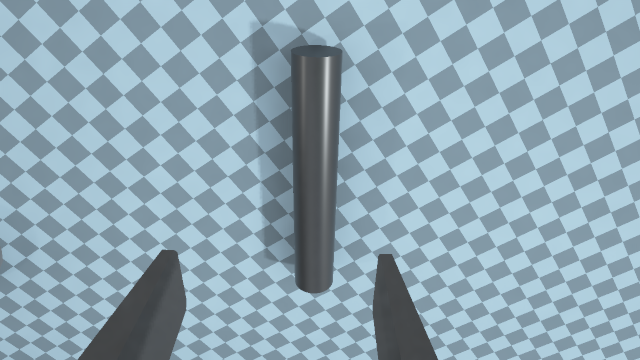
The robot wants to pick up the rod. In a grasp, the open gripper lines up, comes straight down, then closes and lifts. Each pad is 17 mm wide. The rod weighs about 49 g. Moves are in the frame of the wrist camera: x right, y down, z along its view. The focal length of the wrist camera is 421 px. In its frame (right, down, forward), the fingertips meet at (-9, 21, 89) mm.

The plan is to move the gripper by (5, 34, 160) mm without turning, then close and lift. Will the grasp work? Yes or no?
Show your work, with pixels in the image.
Open fingertips: (279, 271) and (348, 272)
Their height above the table: 10 mm
Way in: clear.
The fingers overlap it by 13 mm from their tips.
Width at the pads: 22 mm
Once gripped, the pads press on it head-on.
Weight: about 49 g
Center of mass: (315, 182), 62 mm horizontally from the middle of where it's gripped
The pads can hold that.
Answer: Yes
